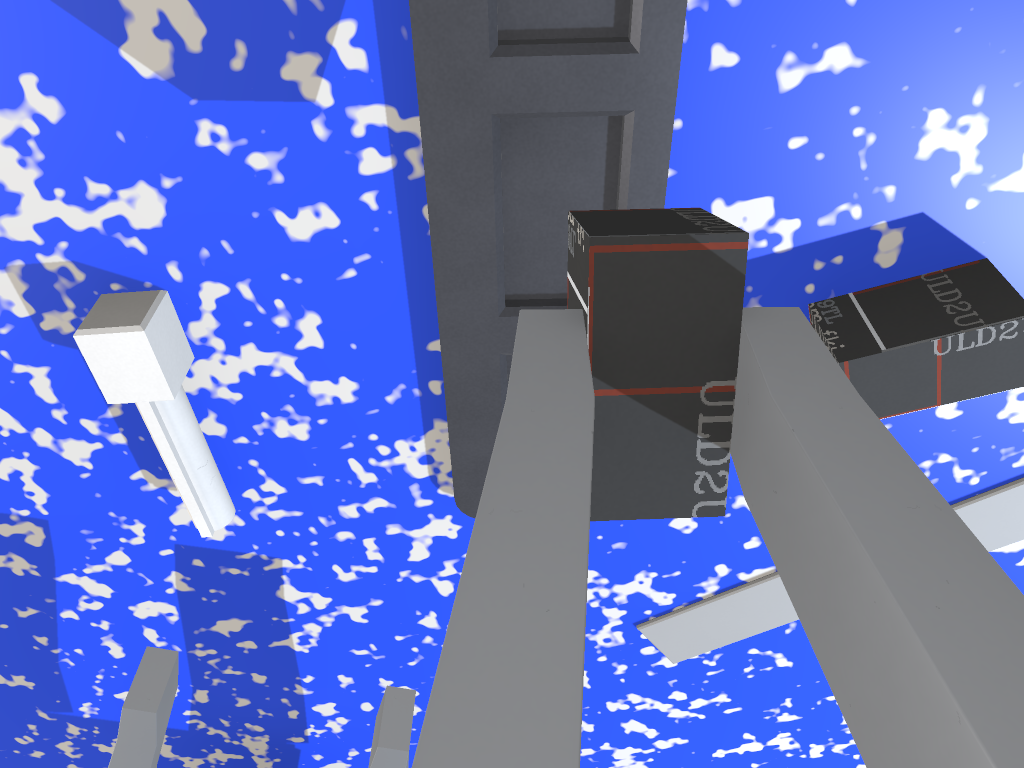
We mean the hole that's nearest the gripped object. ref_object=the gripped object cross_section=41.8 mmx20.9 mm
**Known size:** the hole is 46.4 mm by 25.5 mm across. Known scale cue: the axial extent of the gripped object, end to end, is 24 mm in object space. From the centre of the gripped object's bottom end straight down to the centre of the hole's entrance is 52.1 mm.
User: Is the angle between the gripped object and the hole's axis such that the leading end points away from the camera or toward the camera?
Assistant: away
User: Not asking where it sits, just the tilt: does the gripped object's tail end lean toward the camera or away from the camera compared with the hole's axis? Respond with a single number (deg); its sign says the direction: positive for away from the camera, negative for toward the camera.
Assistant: -19
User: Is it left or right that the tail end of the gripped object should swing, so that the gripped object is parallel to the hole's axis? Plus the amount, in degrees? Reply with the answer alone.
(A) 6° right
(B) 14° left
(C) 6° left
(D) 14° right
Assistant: C
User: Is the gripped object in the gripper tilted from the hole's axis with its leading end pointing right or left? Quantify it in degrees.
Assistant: left, 6°
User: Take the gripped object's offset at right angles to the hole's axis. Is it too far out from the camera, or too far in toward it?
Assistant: Too far in toward the camera, 5.2 mm.
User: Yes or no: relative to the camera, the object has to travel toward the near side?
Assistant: No
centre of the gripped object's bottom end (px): x=629, y=336
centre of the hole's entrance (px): x=560, y=222
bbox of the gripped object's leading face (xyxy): [566, 207, 700, 452]
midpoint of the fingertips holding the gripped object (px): x=652, y=360
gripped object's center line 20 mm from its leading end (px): x=655, y=376
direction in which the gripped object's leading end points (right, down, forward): [-0.04, -0.34, 0.94]
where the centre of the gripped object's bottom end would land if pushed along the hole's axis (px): x=600, y=193
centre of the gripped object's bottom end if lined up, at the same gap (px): x=577, y=369
